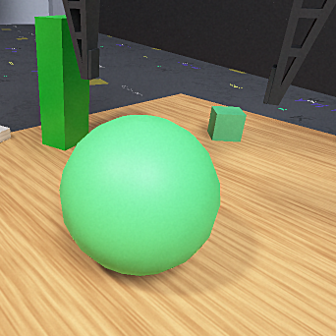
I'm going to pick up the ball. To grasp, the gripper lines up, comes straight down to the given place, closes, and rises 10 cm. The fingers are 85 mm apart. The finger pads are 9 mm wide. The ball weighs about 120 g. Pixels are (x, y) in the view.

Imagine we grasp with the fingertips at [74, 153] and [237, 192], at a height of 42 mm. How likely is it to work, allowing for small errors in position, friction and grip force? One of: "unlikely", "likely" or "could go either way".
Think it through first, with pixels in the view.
Way in: clear.
The fingers overlap it by 30 mm from their tips.
Width at the pads: 67 mm
Once gripped, the pads press on it about 20° from head-on.
Weight: about 120 g
Center of mass: [137, 194], 15 mm horizontally from the middle of where it's gripped
The pads can hold that.
Answer: likely
